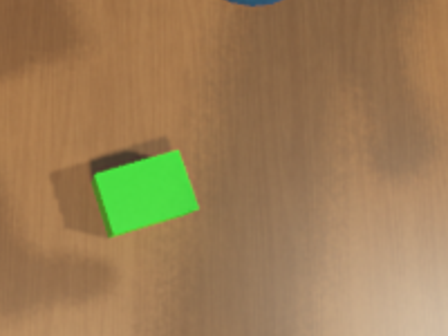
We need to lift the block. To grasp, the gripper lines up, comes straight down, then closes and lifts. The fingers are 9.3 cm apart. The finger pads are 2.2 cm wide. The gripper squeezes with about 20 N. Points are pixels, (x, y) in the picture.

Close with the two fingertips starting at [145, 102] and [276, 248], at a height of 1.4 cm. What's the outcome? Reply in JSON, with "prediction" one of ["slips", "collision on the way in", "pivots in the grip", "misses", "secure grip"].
{"prediction": "slips"}
